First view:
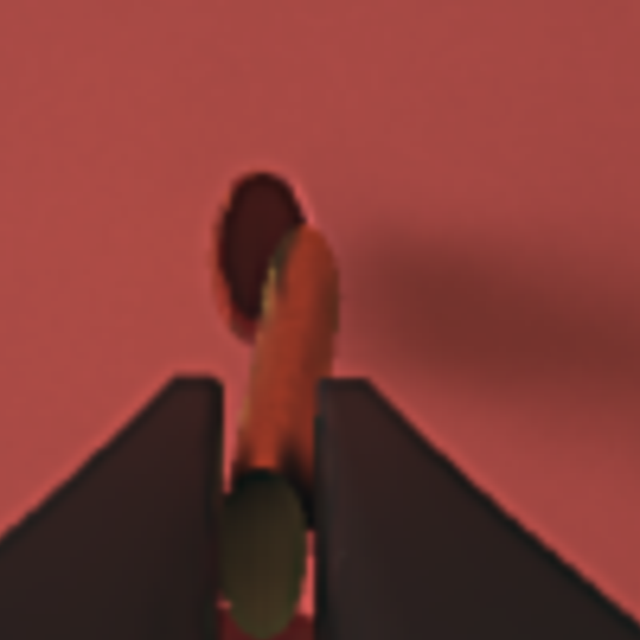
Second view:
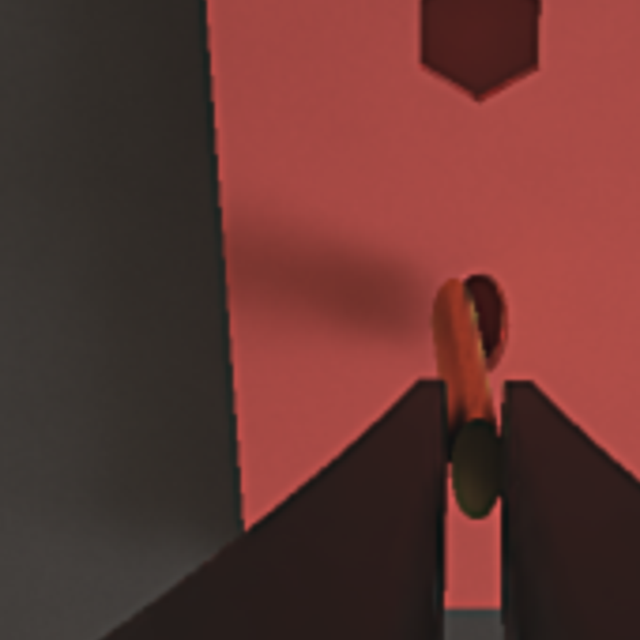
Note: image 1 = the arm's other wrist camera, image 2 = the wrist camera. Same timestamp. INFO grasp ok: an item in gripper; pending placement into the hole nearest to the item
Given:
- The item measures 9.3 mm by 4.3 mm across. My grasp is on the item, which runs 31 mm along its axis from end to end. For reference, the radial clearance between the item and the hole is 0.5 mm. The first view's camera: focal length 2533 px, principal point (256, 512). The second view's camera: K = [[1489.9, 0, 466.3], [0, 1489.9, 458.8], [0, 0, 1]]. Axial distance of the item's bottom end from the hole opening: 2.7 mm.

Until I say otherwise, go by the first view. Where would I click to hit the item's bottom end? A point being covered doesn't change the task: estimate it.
(303, 299)
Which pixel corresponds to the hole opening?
(263, 260)
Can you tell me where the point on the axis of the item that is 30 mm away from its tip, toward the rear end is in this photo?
(263, 545)
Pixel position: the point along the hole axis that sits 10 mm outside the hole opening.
(258, 328)
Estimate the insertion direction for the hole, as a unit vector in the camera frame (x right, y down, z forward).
[0.03, -0.46, 0.88]
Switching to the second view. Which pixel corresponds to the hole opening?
(477, 324)
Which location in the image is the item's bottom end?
(453, 322)
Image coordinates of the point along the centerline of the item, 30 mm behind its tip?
(476, 464)
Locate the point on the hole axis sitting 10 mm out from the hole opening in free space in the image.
(480, 365)
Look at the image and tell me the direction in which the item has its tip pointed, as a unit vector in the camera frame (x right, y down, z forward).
[-0.07, -0.46, 0.88]
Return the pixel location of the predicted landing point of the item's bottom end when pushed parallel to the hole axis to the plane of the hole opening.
(453, 312)
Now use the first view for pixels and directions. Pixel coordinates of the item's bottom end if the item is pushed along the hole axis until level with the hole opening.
(304, 282)
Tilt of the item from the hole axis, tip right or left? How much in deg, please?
Right, 3°
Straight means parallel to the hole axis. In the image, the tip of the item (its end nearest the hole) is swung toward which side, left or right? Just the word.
right
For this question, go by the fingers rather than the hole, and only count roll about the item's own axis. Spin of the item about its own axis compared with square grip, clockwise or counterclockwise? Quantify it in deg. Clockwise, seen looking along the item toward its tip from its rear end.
0°
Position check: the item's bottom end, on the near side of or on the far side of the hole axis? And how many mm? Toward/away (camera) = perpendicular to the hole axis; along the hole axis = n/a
Far side, 1.3 mm
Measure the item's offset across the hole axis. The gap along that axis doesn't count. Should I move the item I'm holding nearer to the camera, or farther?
I should move it nearer.
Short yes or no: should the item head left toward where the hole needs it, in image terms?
Yes
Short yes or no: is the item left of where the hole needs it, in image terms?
No
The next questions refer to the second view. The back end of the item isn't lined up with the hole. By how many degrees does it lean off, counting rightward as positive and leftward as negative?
+3°
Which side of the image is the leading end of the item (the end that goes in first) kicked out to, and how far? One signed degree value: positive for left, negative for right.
3°
